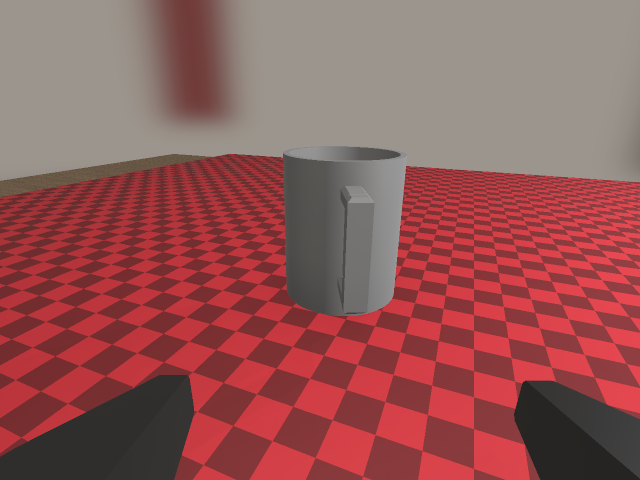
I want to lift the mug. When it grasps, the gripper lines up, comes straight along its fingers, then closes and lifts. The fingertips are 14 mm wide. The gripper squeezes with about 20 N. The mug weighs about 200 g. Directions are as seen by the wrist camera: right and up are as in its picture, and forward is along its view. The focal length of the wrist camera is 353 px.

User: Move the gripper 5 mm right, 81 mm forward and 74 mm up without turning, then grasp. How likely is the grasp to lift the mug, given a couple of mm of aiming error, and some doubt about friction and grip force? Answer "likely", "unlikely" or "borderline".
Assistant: likely

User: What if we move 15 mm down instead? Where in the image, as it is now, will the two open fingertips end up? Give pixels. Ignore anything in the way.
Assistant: [191, 445] and [518, 450]

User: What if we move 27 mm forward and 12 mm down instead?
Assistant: [219, 392] and [475, 396]
